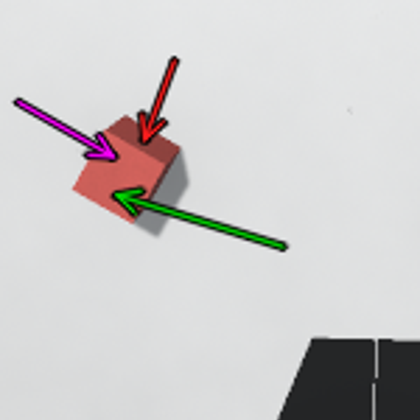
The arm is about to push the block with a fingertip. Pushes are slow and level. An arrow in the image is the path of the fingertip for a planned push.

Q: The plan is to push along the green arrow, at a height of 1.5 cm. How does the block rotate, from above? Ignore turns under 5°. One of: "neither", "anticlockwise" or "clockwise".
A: clockwise
